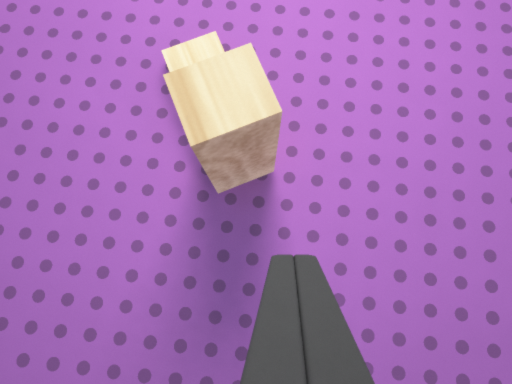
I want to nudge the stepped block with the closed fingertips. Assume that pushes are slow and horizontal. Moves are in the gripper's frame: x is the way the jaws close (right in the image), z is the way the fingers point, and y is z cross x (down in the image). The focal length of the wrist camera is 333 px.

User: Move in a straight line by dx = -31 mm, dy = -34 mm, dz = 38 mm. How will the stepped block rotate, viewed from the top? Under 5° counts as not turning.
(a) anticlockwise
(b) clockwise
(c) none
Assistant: b
